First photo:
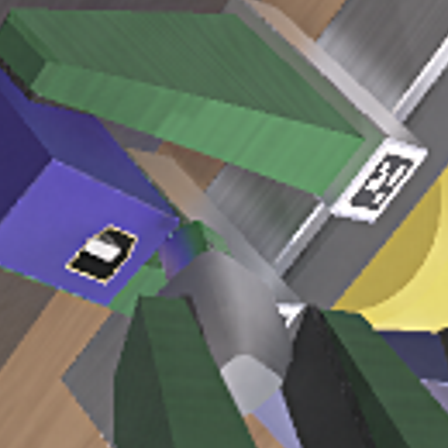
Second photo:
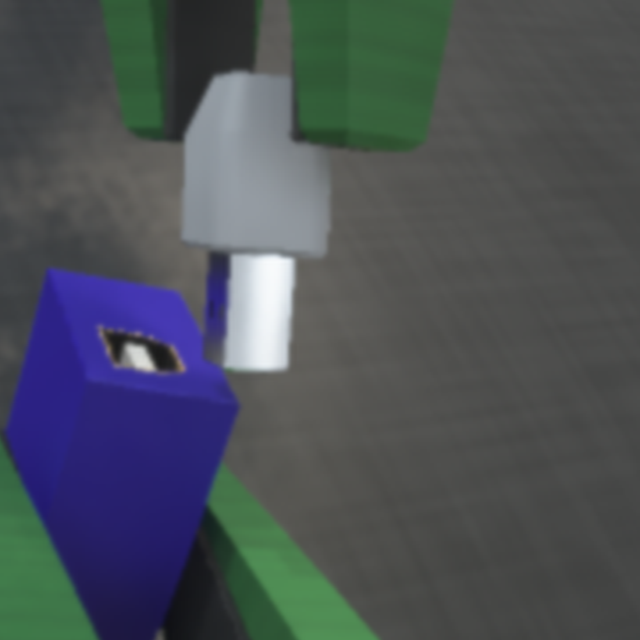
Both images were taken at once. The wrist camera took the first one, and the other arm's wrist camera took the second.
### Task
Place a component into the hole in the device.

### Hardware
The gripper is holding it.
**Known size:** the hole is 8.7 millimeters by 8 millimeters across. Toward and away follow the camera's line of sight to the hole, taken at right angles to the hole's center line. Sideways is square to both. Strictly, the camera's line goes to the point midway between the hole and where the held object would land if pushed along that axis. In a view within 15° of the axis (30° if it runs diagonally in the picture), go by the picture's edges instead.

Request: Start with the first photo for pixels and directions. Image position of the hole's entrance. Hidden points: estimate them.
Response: (104, 253)
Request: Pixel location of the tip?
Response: (193, 244)
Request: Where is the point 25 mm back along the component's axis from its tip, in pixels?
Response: (233, 360)
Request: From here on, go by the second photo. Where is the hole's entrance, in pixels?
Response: (142, 352)
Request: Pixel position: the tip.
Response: (245, 367)
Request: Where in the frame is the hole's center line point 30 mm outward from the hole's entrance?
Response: (212, 92)
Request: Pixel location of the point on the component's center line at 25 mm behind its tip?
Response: (257, 126)
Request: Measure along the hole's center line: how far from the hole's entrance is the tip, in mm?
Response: 4.2 mm
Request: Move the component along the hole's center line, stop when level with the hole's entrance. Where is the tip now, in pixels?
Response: (233, 401)
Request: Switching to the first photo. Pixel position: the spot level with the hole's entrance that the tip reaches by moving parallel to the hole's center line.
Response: (178, 226)
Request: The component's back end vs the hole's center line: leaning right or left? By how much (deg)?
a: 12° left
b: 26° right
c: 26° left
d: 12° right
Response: a
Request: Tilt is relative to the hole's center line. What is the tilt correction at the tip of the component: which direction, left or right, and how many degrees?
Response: Left, 12°
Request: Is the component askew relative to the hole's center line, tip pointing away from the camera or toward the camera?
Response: Away
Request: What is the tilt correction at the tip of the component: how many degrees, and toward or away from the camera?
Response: 17° toward the camera
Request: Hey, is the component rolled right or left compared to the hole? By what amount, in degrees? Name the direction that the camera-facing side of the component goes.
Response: 0°
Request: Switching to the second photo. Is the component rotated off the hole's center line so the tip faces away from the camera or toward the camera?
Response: Toward
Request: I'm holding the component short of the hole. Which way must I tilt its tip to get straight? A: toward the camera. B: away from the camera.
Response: B
